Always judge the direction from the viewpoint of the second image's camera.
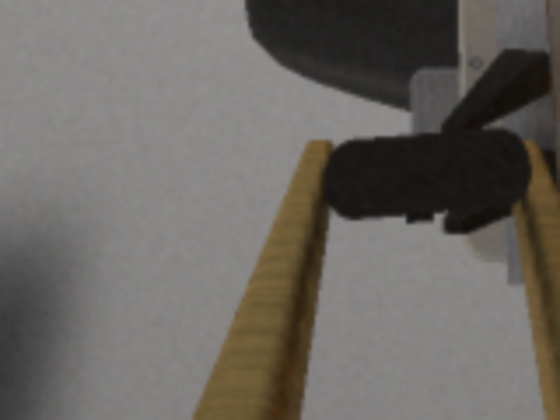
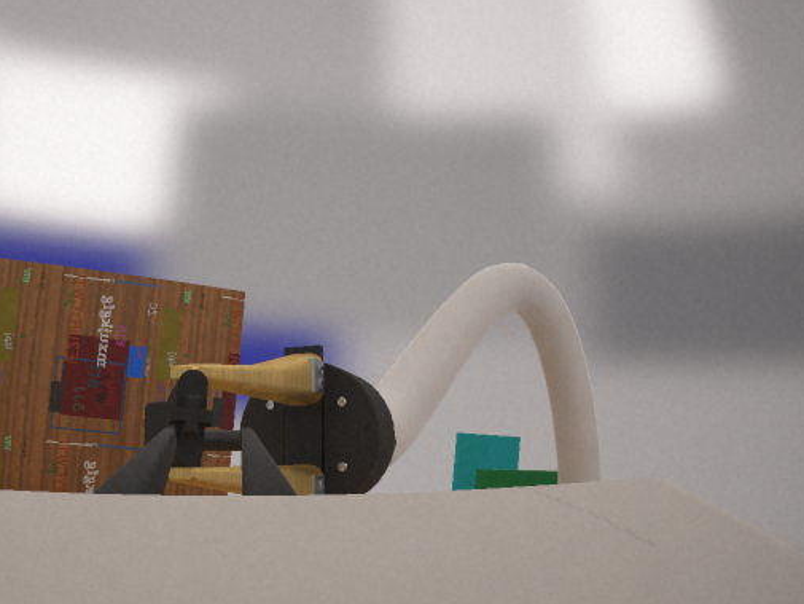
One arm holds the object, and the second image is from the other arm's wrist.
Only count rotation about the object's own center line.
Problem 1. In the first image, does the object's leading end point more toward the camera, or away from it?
Away
